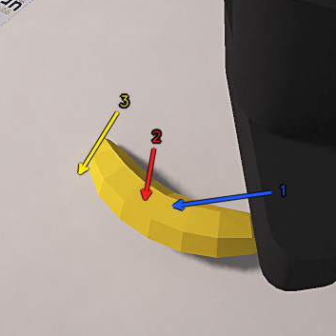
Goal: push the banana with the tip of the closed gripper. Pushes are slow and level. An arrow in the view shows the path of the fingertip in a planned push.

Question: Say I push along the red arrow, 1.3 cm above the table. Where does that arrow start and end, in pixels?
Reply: From [153, 149] to [145, 198]

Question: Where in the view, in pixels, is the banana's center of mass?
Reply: [167, 206]

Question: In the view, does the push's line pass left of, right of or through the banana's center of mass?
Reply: Left of it

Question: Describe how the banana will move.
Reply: It slides, and turns counterclockwise by about 20° (seen from above).
